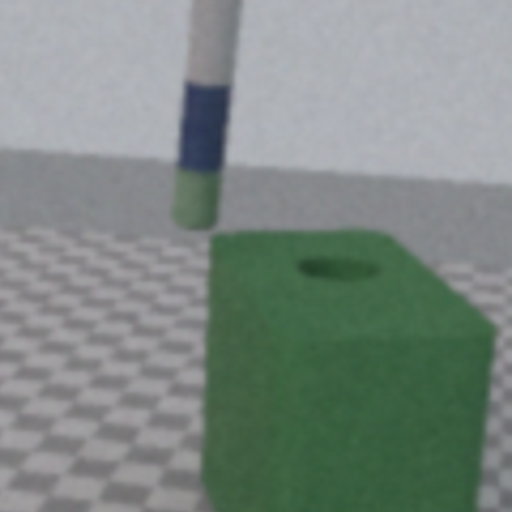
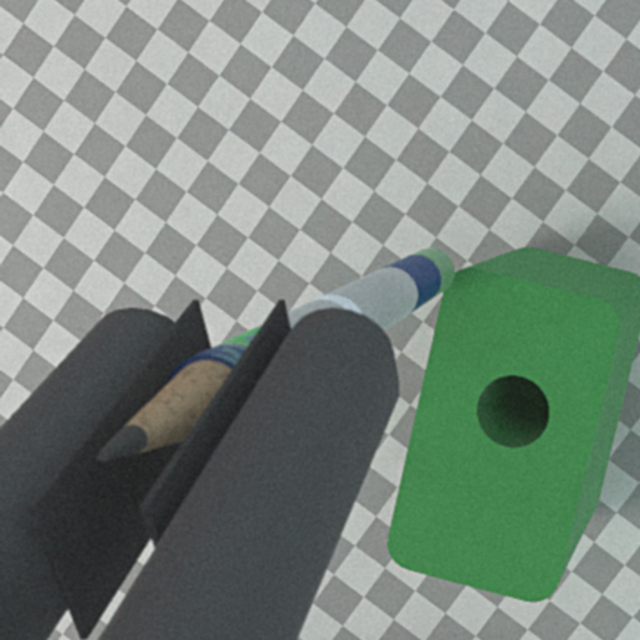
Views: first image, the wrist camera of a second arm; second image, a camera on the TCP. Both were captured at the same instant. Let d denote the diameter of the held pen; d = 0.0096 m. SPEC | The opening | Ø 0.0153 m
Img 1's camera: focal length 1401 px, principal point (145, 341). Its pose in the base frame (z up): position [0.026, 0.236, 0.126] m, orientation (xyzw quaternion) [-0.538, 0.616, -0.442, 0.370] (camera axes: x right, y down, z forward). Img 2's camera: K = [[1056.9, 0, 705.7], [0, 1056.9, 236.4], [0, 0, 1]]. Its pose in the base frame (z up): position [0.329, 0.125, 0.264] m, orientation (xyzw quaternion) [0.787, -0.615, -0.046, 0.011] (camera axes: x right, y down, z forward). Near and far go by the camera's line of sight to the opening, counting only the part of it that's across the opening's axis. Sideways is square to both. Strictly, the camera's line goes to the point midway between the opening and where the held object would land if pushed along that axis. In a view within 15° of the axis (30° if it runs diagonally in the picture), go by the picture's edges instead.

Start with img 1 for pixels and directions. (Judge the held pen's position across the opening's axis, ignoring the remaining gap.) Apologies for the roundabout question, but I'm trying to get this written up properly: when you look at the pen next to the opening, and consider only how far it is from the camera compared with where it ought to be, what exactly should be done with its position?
Move it closer to the camera

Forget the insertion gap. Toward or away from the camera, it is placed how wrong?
Too far away from the camera

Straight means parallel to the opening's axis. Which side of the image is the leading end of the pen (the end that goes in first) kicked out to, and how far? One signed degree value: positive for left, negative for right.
4°
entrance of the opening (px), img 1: (337, 268)
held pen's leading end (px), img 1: (193, 225)
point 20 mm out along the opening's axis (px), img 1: (344, 161)
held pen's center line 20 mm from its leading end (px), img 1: (204, 125)
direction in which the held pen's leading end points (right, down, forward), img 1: [-0.09, 0.93, 0.35]
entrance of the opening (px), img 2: (513, 411)
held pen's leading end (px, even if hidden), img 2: (432, 270)
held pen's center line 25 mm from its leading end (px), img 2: (396, 290)
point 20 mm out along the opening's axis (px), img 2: (487, 437)
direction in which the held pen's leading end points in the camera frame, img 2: [0.00, -0.11, 0.99]
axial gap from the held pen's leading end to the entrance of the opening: 2.1 mm
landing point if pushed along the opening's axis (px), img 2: (435, 269)
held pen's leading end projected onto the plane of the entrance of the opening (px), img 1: (193, 235)

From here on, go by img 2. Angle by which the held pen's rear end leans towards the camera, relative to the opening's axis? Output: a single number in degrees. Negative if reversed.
2

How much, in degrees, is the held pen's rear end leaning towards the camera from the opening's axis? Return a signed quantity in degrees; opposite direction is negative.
2
